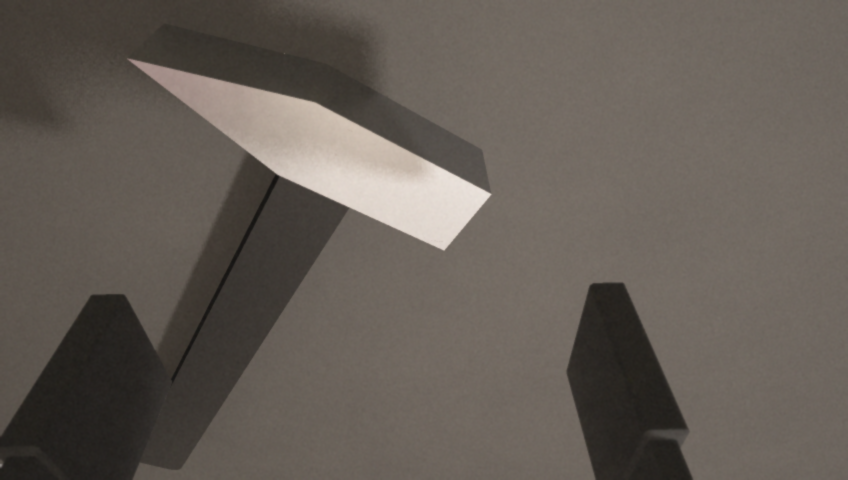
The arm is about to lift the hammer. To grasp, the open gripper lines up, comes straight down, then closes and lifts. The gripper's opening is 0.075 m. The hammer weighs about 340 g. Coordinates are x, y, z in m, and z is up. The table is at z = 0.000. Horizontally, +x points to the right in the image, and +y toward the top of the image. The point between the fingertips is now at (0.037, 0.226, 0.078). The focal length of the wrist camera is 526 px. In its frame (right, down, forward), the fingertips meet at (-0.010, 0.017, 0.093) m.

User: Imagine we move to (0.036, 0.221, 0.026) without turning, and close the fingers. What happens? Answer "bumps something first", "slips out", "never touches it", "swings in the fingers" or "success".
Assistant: never touches it
